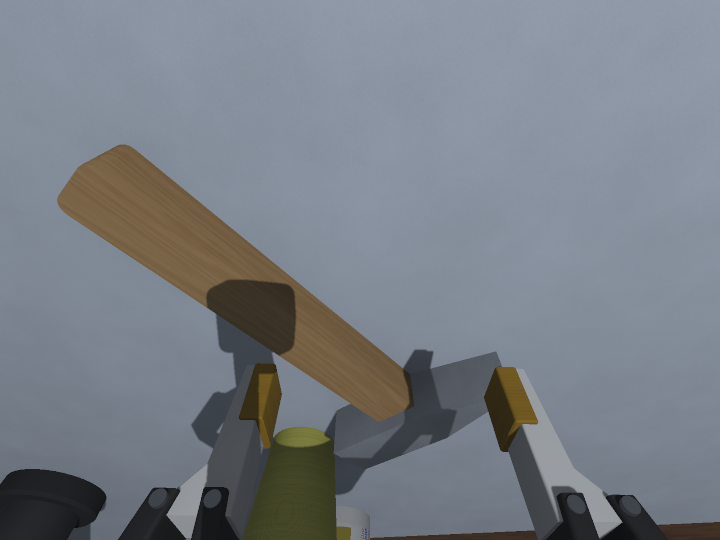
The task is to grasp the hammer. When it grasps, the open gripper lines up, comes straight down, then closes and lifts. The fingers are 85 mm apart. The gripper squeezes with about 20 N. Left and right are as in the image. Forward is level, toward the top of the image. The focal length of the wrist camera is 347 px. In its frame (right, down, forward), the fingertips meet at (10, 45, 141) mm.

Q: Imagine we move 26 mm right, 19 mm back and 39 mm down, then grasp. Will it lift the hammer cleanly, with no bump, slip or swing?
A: No

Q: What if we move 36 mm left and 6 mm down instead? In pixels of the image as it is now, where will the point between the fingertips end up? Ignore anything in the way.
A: (297, 368)

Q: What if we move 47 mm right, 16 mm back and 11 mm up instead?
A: (499, 427)

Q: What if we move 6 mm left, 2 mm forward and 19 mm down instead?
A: (369, 342)

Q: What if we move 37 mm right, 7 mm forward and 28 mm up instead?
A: (500, 439)

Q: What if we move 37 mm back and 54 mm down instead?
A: (376, 341)

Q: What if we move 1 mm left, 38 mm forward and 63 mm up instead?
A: (400, 537)

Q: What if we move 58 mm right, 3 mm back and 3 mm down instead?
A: (523, 381)

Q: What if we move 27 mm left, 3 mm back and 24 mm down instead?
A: (322, 340)
